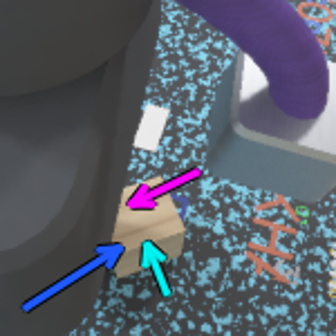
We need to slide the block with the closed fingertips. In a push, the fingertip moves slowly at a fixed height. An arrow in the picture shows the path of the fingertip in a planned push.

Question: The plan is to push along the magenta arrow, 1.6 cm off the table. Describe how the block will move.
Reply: It slides, and turns counterclockwise by about 50° (seen from above).
